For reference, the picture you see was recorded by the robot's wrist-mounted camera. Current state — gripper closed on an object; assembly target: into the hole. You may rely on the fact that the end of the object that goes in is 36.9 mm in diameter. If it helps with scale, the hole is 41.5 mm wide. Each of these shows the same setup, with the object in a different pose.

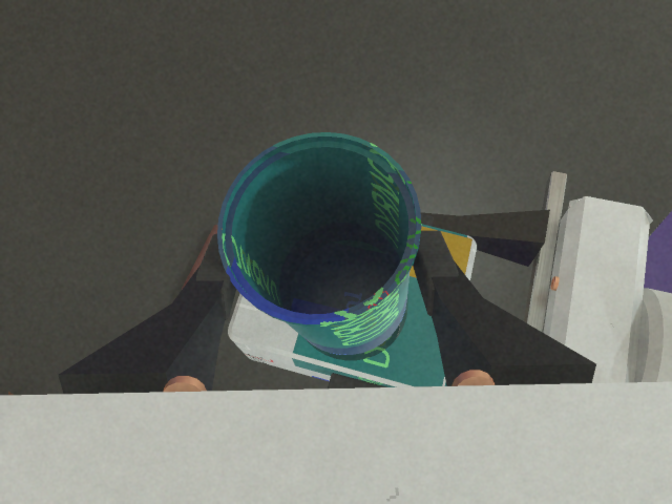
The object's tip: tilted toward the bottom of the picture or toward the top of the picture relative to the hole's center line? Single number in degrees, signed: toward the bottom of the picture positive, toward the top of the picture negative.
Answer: 0

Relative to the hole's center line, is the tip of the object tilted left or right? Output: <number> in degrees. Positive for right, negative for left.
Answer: 7

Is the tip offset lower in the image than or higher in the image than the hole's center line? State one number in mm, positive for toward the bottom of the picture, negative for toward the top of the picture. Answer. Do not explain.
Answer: 4.7
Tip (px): (346, 294)

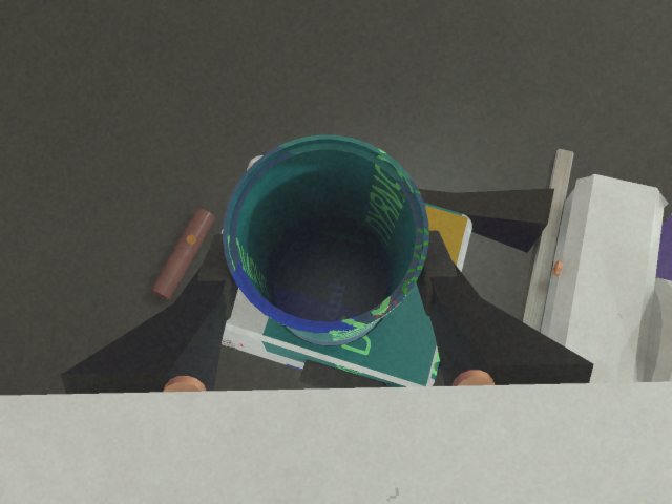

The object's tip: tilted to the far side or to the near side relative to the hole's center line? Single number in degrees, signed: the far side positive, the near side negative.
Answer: 5

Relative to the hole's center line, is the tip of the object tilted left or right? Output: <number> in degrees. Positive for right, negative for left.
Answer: 2

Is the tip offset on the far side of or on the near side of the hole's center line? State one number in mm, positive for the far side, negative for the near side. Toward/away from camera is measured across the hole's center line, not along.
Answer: -3.0
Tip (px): (330, 285)

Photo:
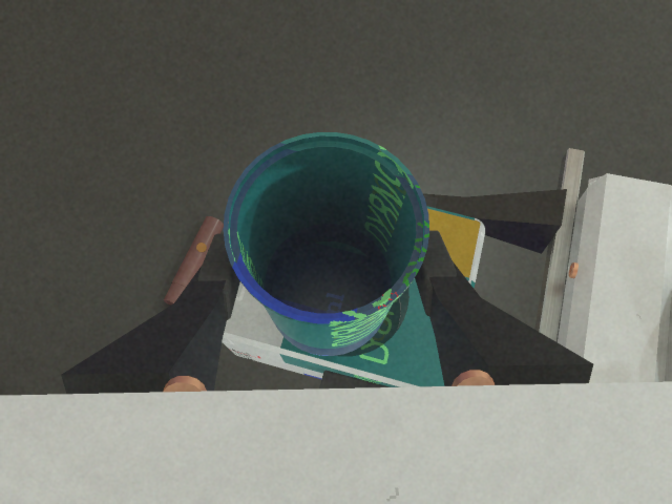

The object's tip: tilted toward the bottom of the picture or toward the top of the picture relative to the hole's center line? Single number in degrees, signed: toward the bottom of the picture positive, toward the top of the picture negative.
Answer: 0

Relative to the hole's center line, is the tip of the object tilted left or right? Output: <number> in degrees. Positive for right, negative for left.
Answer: 0

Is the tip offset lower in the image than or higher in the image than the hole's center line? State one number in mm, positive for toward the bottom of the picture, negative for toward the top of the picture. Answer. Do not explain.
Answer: 3.2
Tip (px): (328, 295)

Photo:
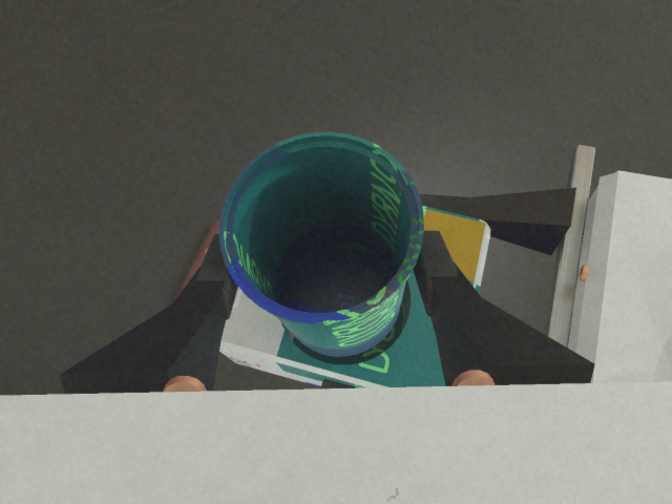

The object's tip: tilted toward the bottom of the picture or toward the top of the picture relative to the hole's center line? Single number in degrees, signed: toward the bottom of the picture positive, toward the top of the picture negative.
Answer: 0

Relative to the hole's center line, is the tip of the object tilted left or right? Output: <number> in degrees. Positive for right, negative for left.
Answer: 3

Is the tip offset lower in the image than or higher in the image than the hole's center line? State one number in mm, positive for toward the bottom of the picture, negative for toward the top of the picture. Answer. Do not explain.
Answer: -0.1
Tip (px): (340, 296)

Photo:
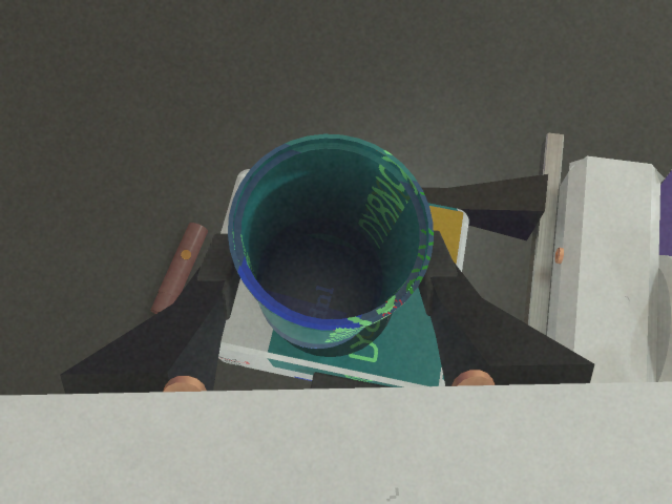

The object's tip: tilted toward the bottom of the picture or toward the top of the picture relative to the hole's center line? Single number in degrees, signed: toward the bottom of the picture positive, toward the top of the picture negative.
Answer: -3

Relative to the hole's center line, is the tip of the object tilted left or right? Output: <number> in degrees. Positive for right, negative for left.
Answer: -4

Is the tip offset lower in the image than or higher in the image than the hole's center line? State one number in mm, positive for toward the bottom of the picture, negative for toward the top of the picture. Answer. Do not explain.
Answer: 0.3
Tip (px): (317, 288)

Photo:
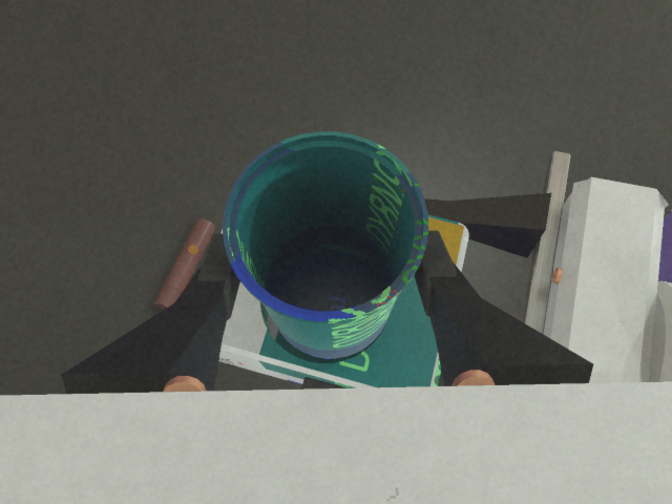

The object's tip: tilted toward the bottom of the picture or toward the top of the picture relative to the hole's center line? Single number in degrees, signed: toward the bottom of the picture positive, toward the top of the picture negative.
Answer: 1

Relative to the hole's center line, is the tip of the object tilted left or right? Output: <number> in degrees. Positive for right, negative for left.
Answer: 1

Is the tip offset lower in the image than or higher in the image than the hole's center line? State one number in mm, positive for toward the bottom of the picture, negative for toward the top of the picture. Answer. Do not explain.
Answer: 1.6
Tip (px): (330, 298)

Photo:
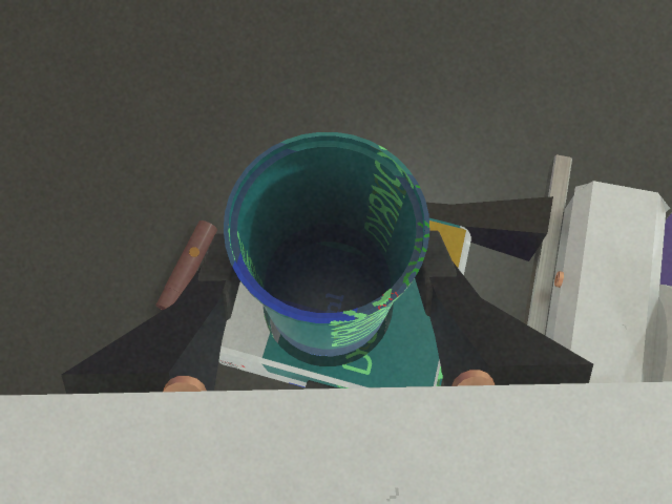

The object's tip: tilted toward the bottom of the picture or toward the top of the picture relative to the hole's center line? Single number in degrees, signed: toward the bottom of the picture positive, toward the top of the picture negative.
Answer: 0

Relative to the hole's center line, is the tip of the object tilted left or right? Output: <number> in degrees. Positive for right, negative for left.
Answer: 0

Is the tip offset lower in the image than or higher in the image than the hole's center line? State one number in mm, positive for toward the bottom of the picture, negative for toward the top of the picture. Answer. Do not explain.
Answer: 0.0
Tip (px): (328, 296)

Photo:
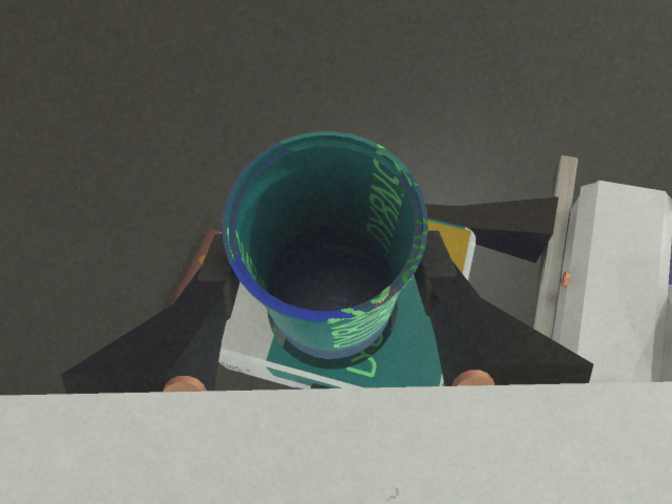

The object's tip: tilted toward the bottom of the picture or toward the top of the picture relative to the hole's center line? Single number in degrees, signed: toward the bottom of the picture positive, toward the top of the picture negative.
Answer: 0

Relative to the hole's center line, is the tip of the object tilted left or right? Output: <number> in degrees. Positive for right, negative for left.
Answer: 0

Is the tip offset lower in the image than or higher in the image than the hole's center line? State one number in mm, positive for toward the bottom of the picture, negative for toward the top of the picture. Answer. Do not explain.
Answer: 0.0
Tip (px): (331, 298)
